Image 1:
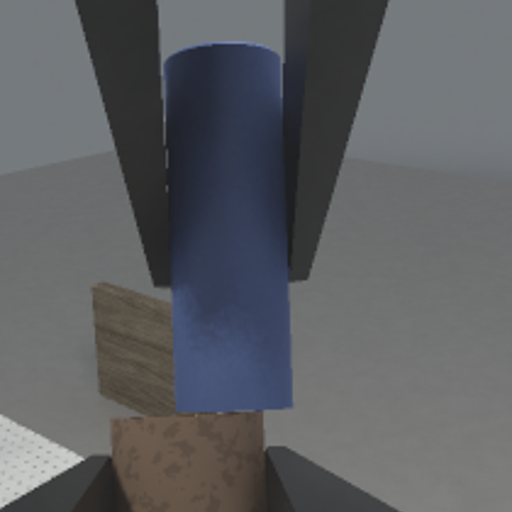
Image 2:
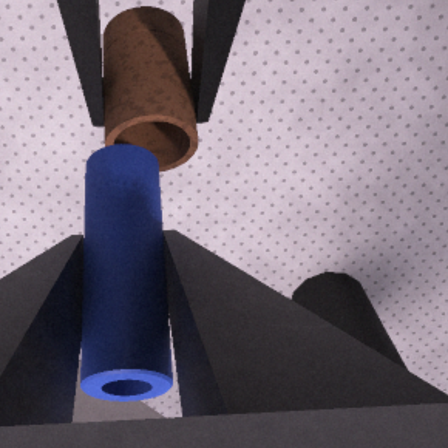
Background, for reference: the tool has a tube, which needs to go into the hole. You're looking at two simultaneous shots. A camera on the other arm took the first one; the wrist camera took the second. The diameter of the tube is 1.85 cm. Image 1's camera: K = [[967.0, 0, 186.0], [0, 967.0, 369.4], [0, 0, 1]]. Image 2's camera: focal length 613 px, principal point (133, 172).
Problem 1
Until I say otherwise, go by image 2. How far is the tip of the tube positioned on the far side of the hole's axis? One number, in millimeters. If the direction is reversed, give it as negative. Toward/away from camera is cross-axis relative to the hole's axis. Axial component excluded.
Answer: 7.6
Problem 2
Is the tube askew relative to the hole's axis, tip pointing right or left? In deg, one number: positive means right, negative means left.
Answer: 1
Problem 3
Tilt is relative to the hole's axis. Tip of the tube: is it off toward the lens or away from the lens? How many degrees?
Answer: Away from the lens, 2°
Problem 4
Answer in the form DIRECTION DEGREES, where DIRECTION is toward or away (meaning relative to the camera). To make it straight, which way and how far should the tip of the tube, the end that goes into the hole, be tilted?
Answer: toward 2
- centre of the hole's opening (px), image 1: (186, 414)
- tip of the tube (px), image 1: (234, 409)
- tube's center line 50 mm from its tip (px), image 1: (223, 92)
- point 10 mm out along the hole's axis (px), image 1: (183, 348)
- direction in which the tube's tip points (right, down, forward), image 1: [0.03, 1.00, -0.01]
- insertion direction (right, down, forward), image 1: [0.05, 1.00, -0.04]
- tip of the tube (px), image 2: (122, 167)
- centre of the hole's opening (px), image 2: (151, 145)
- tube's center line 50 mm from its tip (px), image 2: (126, 362)
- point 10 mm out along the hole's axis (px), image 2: (154, 179)
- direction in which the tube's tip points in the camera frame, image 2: [-0.03, -0.80, 0.60]
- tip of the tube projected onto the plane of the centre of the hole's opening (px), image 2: (122, 166)
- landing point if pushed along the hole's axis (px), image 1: (234, 412)
